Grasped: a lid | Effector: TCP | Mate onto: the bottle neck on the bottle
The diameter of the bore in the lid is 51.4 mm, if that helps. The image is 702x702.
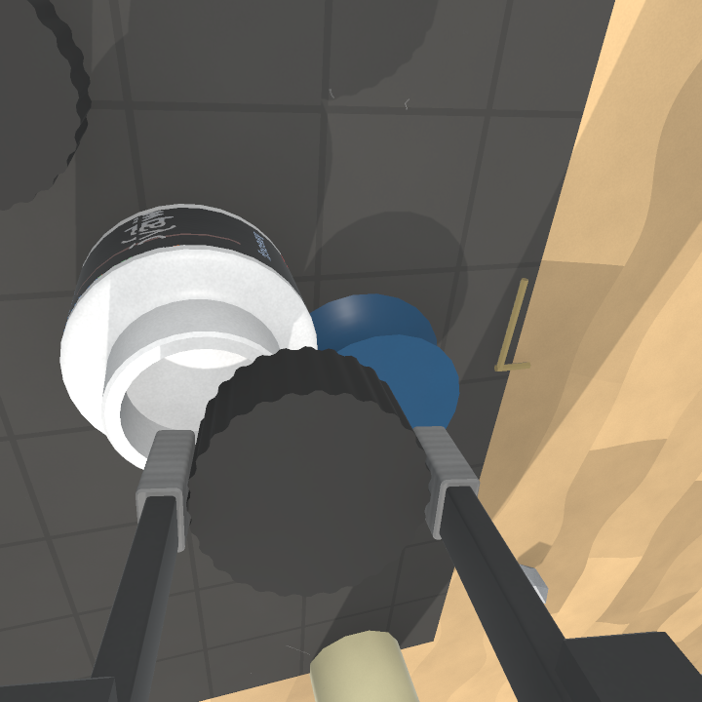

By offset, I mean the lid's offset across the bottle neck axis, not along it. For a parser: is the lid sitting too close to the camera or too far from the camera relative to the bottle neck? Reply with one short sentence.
It is too far from the camera.
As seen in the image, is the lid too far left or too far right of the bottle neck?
Too far right
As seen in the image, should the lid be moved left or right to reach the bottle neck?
Left
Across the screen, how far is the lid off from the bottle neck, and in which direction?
24 mm to the right
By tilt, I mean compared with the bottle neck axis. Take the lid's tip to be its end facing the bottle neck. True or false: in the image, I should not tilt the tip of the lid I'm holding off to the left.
False
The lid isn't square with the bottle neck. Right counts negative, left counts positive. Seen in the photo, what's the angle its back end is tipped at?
6°
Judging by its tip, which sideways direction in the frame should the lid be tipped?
Left
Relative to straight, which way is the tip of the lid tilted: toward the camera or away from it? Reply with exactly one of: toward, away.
away
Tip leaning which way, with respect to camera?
Away from the camera.
